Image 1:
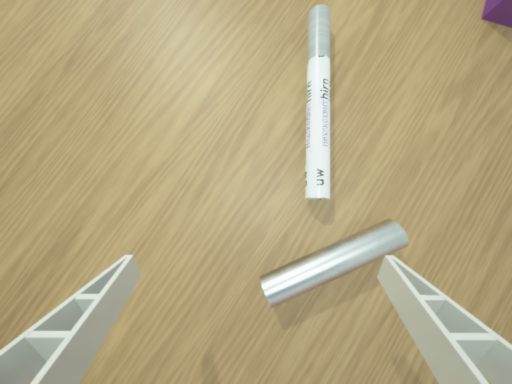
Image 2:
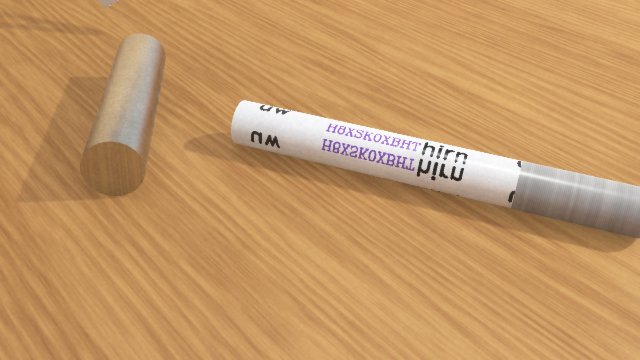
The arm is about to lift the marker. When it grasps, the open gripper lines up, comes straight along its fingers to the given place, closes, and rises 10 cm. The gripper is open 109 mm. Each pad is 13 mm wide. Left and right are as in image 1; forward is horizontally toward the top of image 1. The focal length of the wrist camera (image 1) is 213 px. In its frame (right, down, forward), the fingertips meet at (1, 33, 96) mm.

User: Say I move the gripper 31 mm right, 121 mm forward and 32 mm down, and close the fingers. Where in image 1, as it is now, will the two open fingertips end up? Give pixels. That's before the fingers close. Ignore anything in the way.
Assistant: (222, 68) and (386, 67)

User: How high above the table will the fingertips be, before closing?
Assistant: 21 mm

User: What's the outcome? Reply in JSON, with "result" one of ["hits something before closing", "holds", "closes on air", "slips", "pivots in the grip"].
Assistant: {"result": "closes on air"}
